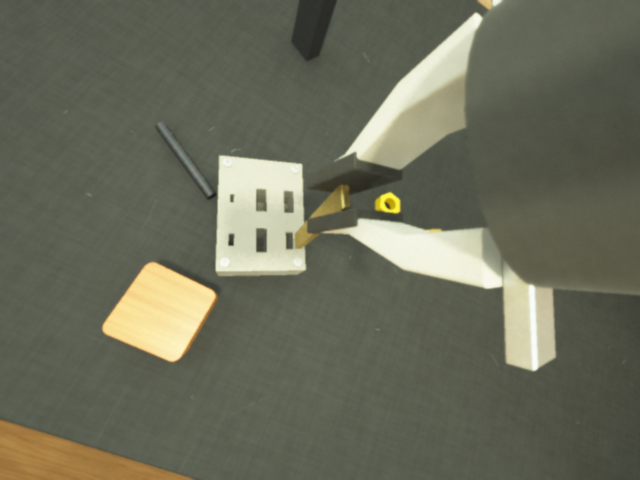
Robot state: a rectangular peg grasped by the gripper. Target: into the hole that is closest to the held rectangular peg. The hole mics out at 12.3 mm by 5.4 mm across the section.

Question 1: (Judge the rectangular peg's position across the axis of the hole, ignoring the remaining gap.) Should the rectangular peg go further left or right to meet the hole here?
left
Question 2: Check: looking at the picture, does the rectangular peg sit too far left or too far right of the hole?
Too far right
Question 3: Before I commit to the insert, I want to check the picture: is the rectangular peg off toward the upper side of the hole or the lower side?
It's off toward the lower side in the picture.
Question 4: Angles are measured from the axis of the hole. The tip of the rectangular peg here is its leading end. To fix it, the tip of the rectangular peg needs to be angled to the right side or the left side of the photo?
It needs to be angled to the right side.
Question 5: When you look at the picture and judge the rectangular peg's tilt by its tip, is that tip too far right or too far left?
The tip is too far left.
